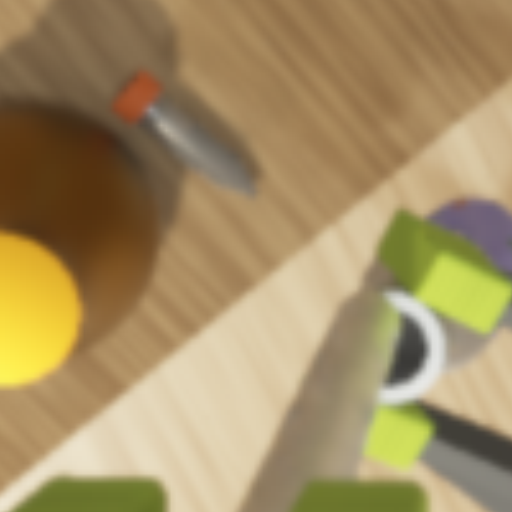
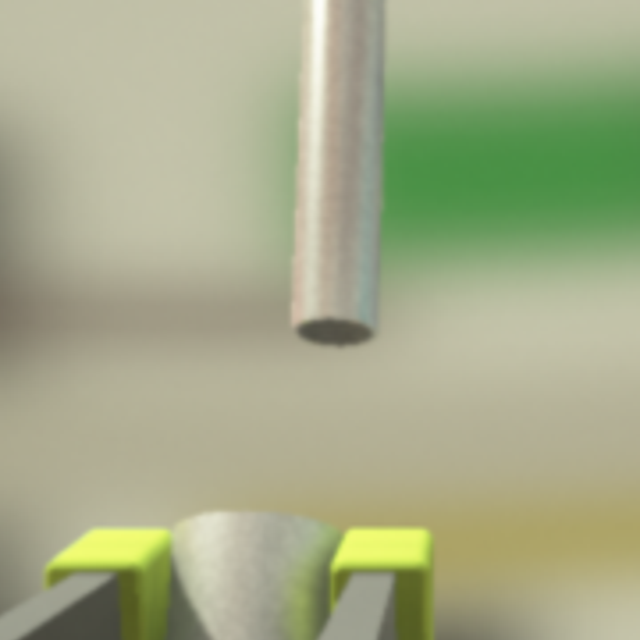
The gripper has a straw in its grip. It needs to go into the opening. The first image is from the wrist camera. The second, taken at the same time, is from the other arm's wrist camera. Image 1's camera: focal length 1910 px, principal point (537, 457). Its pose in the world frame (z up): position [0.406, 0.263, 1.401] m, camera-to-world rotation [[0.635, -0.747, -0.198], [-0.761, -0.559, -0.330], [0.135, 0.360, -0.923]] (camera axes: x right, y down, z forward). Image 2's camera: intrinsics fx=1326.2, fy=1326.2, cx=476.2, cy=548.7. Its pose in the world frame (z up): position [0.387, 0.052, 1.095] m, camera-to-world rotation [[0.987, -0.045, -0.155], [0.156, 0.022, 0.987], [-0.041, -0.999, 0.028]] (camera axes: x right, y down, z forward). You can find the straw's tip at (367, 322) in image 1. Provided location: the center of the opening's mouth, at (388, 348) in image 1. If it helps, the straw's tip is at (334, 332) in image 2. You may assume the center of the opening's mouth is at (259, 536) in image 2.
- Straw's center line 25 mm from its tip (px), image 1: (355, 353)
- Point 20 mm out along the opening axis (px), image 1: (371, 367)
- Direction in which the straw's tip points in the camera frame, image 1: [-0.02, -0.24, 0.97]
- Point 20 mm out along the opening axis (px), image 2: (267, 364)
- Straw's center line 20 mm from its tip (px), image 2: (340, 171)
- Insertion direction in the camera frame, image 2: [0.00, 0.96, -0.28]
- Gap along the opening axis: 25.5 mm
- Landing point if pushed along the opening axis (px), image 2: (328, 546)
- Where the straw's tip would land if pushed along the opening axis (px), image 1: (391, 301)

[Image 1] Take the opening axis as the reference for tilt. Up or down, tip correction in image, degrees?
Down 2°

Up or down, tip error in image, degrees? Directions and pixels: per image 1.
Up 2°

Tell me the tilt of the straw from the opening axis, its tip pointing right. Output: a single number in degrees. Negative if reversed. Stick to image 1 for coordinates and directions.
-5

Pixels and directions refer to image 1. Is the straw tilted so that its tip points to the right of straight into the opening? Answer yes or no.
no

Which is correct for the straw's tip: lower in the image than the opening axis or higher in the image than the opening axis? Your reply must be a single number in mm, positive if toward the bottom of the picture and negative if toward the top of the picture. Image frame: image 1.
-7.8

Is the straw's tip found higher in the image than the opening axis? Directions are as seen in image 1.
Yes

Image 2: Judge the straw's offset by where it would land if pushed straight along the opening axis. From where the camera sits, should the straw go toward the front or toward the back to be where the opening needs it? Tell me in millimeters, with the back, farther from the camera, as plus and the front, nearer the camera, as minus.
-2.5 mm

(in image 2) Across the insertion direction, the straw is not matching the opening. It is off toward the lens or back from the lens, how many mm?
Back from the lens, 2.5 mm.

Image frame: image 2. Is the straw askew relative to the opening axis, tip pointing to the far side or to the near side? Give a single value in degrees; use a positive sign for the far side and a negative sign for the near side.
+5

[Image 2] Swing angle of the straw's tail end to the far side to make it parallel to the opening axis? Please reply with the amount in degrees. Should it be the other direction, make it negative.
+5
